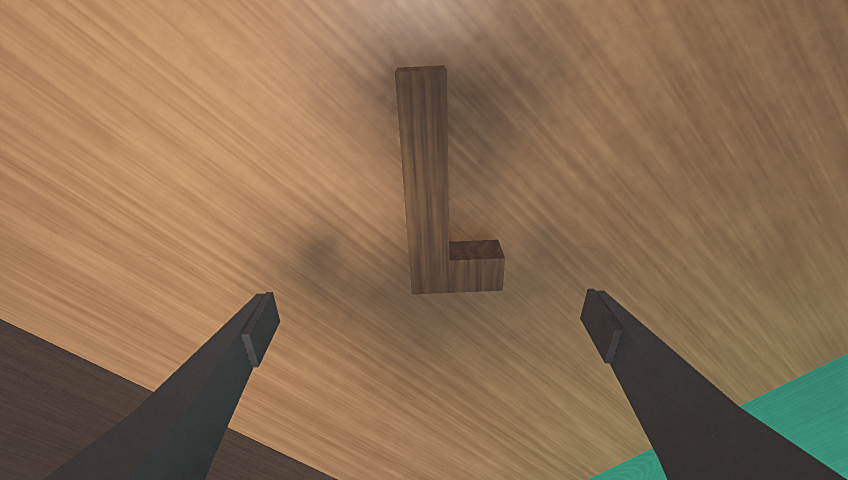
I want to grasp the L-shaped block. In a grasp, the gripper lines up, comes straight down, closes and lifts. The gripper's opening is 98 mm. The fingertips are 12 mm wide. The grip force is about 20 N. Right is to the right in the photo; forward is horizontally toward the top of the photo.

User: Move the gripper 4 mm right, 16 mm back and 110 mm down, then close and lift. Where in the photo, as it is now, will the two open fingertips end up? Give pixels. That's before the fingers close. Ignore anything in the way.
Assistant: (349, 207) and (513, 206)

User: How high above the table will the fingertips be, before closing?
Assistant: 17 mm

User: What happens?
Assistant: It's held firmly, and lifts cleanly.
